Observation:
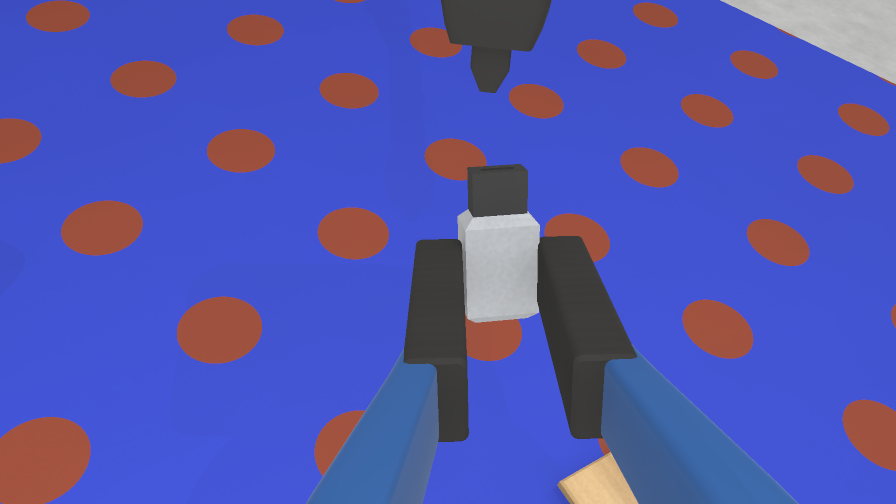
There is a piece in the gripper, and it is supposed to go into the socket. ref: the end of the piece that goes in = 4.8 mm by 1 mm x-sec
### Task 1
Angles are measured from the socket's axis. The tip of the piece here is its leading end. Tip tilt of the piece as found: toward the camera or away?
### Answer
As found, the tip is tilted 4° away from the camera.

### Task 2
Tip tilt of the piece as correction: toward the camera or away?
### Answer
As correction, the tip should be tilted 4° toward the camera.

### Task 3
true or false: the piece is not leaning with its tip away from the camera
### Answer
false

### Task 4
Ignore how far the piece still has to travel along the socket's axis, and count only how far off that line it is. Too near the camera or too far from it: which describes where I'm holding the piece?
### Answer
Too near the camera.

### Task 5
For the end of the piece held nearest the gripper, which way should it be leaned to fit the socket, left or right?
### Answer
left

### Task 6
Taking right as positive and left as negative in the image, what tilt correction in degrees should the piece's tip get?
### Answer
6°

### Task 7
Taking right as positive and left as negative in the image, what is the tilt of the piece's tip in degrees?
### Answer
-6°

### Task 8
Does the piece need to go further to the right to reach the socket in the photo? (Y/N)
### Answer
Y
